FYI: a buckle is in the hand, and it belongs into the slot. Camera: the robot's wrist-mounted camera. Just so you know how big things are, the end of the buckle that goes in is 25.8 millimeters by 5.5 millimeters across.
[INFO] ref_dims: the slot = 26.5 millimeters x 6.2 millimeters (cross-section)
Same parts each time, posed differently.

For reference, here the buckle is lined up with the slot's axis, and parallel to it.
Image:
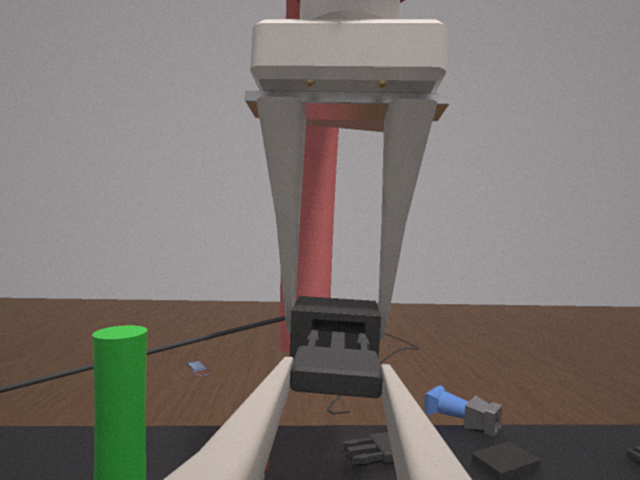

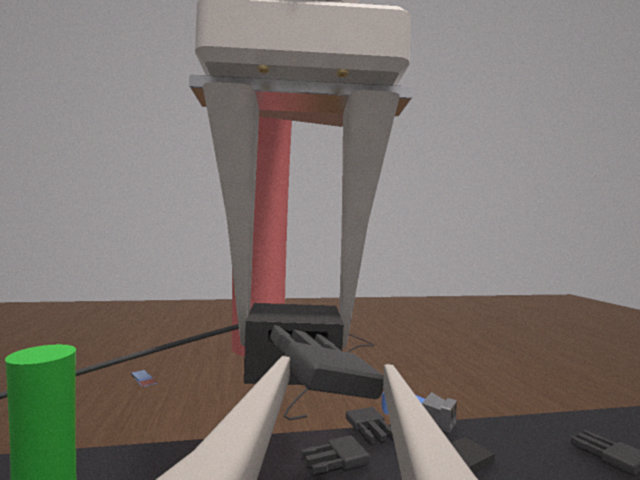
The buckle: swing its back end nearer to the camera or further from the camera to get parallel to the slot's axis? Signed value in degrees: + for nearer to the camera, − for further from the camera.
2
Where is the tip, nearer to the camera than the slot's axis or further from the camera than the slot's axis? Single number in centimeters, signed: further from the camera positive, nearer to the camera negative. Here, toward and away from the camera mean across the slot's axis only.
-0.19

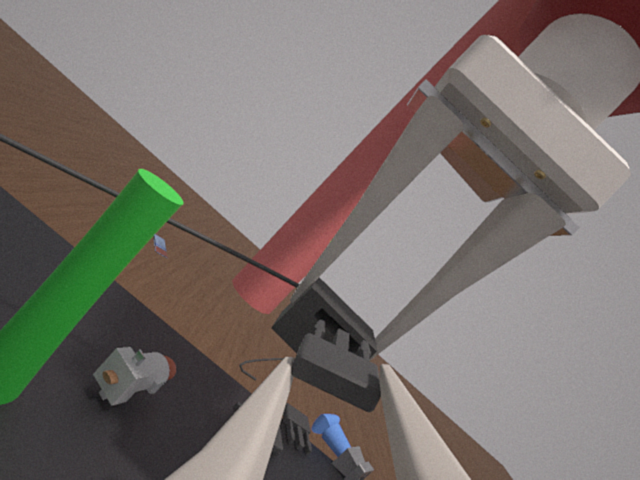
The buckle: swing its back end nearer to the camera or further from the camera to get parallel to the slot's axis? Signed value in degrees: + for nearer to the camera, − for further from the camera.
1
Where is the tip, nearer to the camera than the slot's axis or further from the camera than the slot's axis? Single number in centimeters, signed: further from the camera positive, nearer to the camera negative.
-0.23

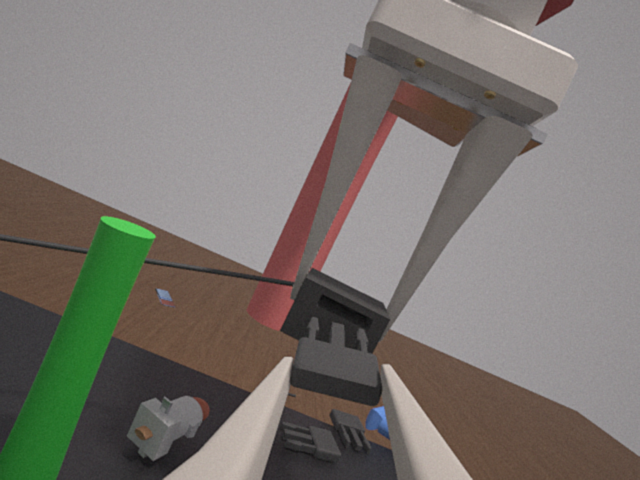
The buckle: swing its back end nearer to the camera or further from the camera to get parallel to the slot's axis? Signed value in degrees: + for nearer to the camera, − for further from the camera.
7
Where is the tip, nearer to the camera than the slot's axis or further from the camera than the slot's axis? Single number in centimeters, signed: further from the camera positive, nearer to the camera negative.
0.49

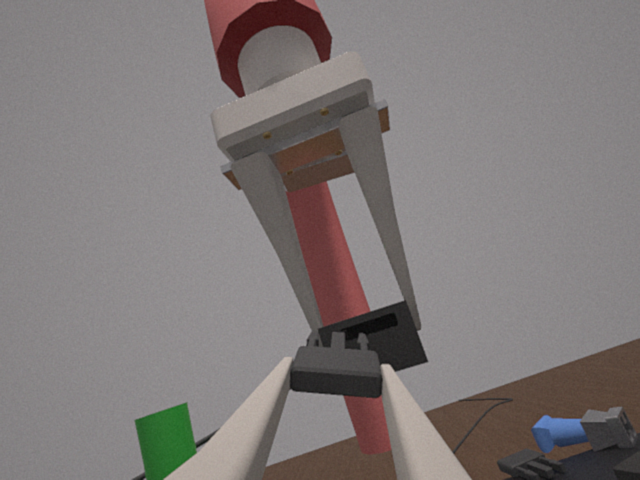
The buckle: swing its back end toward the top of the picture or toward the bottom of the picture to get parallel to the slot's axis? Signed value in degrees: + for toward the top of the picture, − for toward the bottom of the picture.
16
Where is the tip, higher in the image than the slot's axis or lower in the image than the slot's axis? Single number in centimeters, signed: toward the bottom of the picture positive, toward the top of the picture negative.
0.45

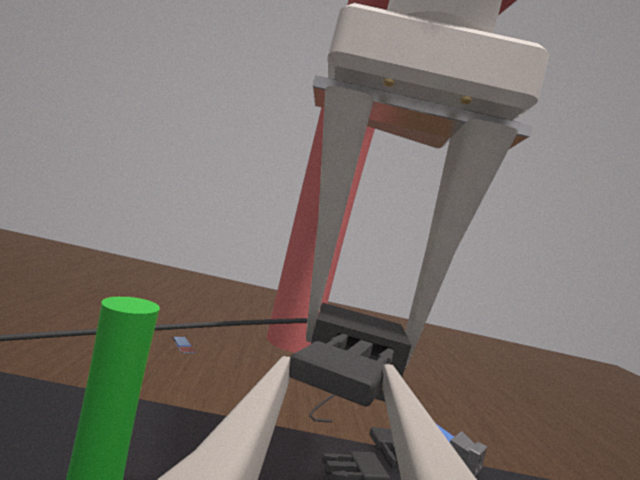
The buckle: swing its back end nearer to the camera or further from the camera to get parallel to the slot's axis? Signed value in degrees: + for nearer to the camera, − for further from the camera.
-8
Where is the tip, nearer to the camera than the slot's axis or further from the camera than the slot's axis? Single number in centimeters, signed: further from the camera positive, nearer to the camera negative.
-0.18

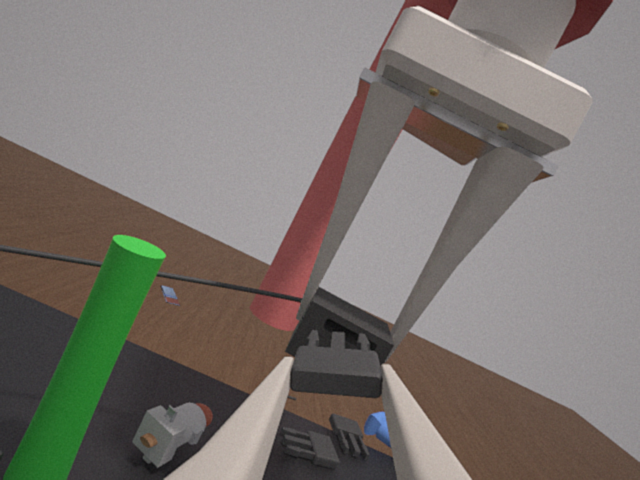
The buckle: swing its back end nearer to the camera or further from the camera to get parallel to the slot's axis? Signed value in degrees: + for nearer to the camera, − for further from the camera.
-1
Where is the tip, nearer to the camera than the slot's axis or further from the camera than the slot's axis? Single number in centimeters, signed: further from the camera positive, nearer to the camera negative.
-0.31
